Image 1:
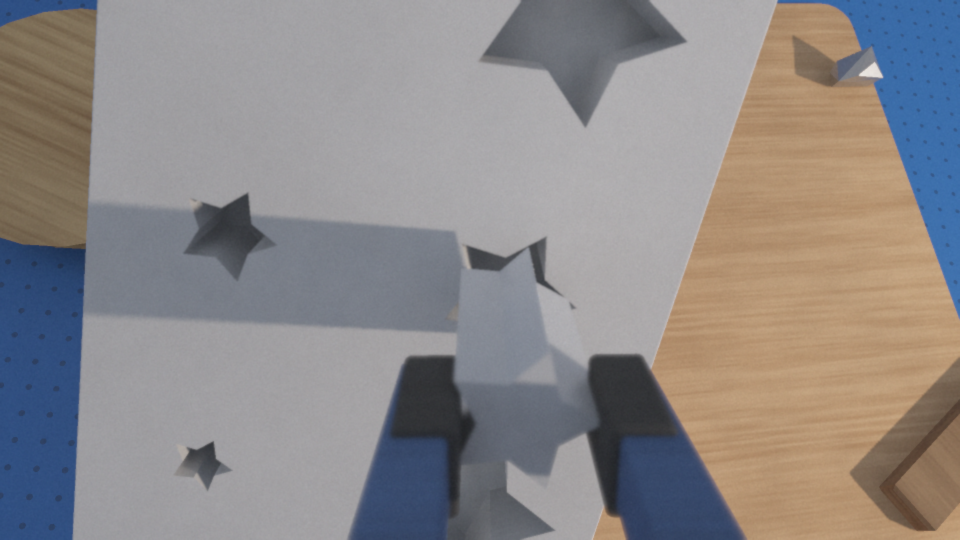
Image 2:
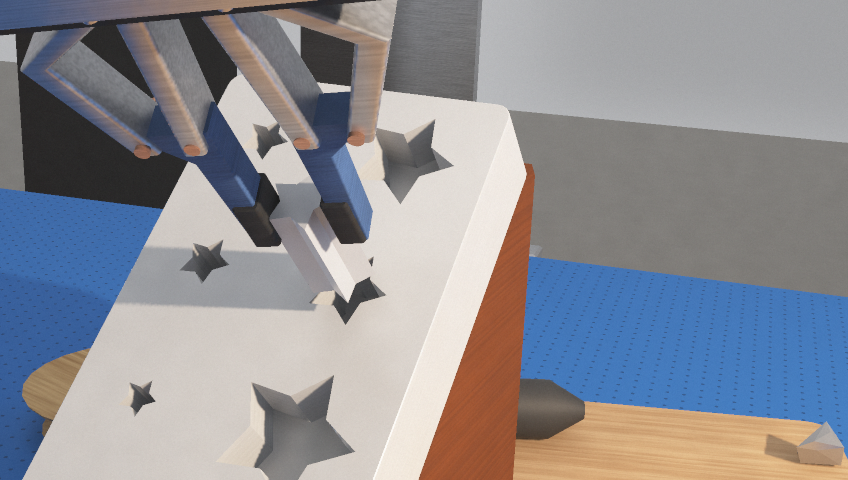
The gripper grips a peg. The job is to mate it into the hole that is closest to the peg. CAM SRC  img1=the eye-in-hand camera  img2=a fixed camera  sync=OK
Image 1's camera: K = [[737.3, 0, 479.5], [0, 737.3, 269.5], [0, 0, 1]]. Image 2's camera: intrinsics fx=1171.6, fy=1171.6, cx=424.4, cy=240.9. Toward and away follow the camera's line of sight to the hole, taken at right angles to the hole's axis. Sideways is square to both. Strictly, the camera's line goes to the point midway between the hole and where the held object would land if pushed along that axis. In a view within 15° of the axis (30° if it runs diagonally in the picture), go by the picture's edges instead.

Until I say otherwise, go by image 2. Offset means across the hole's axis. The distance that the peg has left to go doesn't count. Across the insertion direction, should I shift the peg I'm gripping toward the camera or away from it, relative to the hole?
I should shift it toward the camera.
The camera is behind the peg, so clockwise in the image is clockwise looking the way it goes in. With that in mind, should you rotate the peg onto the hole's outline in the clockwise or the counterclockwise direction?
Rotate it in the clockwise direction.
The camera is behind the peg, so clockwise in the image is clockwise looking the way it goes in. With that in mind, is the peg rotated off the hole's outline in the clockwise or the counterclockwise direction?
It's rotated off in the counterclockwise direction.
